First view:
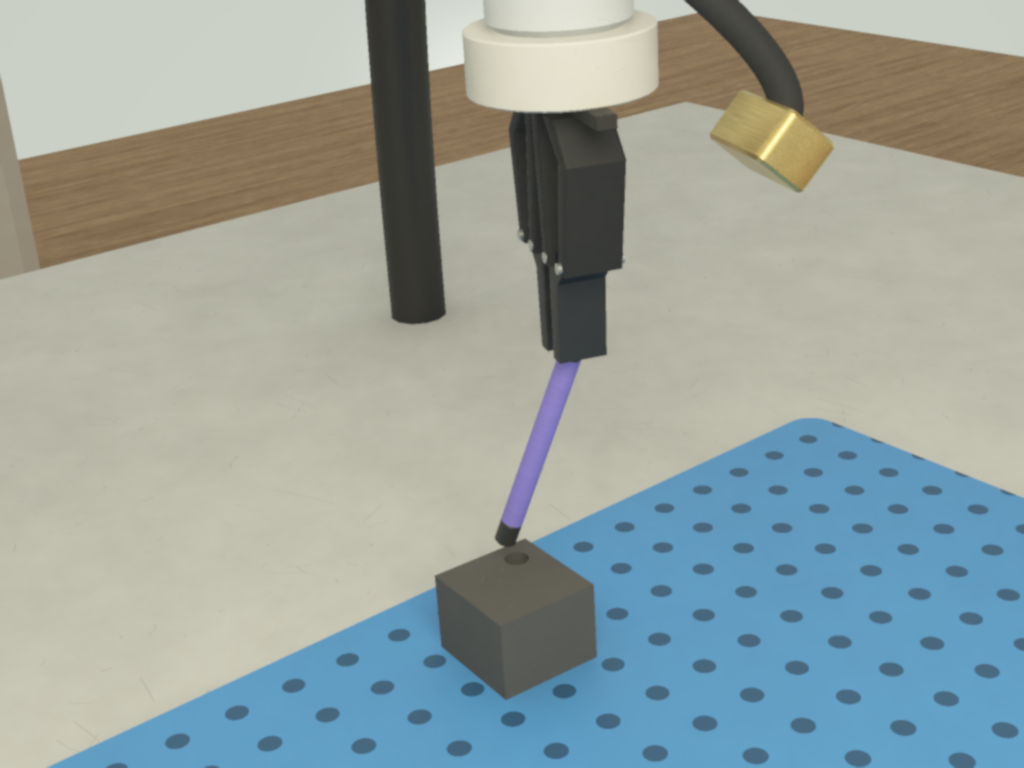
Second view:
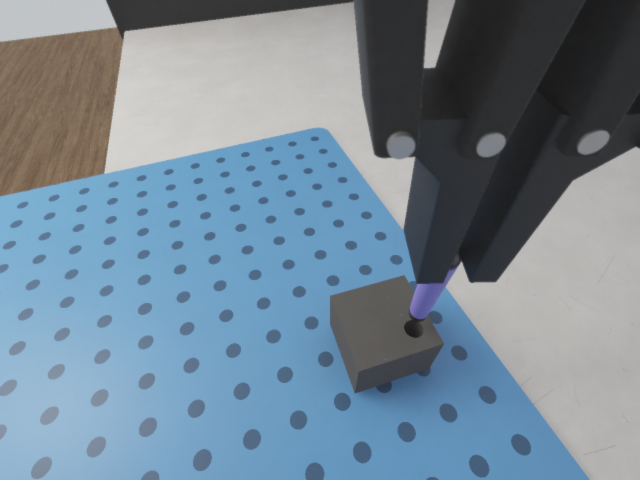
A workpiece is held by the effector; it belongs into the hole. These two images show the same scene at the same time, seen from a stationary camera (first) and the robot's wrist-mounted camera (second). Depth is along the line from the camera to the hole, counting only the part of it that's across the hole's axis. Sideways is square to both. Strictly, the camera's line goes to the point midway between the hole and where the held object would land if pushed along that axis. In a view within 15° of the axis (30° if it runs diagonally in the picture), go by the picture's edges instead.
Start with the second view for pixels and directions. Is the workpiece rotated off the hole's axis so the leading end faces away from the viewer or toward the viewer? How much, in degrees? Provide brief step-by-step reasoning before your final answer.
If it were straight, the workpiece would be seen about 32° from end-on
It's seen about 12° from end-on
Its top leans 32 - 12 = 20° toward the viewer, so its leading end points away from the viewer
Answer: away, 20°
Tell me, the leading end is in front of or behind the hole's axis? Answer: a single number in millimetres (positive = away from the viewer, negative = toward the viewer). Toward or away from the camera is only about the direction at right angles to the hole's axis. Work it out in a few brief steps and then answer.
The second view: leading end at (417, 313), hole at (413, 328)
The first view: leading end at (504, 541), hole at (516, 558)
Let g be the gap along the axis, d the offset away from the second view's camera, and s the offset to the right in the second view
s ≈ -1.2 mm
In the second view it looks 8.8 mm out along the axis: 0.49 g + 0.87 d + 0.01 s = 8.8
In the first view it looks 8.0 mm out along the axis: 0.86 g + 0.12 d + 0.51 s = 8.0
Solving: g = 9.3 mm, d = 4.9 mm
Answer: 4.9
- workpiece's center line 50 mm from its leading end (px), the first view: (536, 450)
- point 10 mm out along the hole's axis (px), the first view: (515, 539)
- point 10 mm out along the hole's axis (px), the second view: (417, 320)
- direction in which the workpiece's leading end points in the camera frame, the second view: [0.18, 0.39, 0.90]
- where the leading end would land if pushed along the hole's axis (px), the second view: (414, 321)
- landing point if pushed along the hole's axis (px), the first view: (505, 559)
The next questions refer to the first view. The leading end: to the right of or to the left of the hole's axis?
left
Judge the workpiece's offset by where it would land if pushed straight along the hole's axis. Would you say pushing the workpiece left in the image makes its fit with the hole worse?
Yes
